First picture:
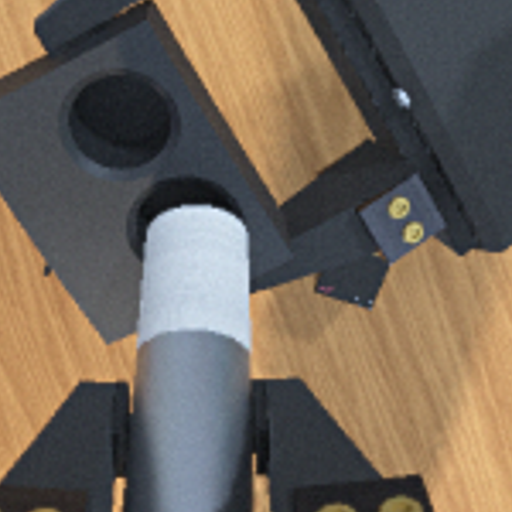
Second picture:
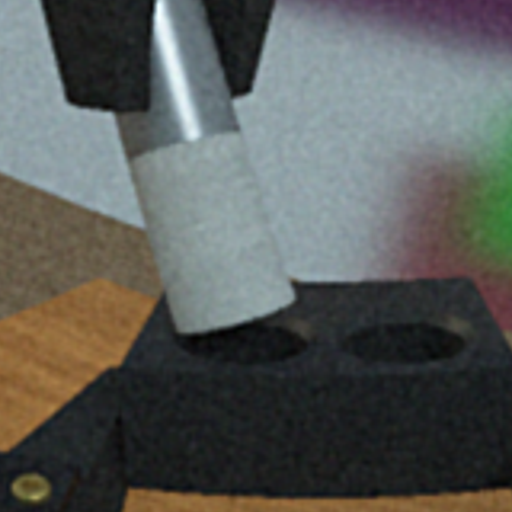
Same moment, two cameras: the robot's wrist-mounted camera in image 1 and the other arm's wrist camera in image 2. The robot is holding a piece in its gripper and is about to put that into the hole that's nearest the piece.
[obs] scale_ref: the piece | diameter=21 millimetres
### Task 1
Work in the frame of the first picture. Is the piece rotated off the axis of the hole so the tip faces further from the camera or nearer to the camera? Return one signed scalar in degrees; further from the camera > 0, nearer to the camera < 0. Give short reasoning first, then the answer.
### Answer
If it were straight, the piece would be seen about 27° from end-on
It's seen about 49° from end-on
Its rear end leans 49 - 27 = 22° further from the camera, so its tip points nearer to the camera
Answer: -22
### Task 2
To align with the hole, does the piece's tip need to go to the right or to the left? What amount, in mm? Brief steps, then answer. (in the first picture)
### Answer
Tip at (197, 237), hole at (185, 228)
Gap along the axis ≈ 4.3 mm
Pushed straight in, it lands at (196, 228)
Its miss has a component of 11.2 px to the right
Scale that way ≈ 4.72 px/mm
Offset = 11.2 / 4.72 = 2.4 mm
Answer: 2.4 mm left
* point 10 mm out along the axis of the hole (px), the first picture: (185, 250)
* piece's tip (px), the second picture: (237, 317)
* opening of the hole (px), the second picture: (245, 335)
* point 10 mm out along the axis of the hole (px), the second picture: (244, 283)
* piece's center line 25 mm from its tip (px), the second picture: (194, 182)
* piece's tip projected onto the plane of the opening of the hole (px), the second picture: (238, 339)
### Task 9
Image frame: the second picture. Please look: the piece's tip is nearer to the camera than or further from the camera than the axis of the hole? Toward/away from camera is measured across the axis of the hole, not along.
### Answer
nearer
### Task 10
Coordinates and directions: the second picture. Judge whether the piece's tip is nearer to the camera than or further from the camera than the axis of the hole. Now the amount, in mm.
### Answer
2.0 mm nearer
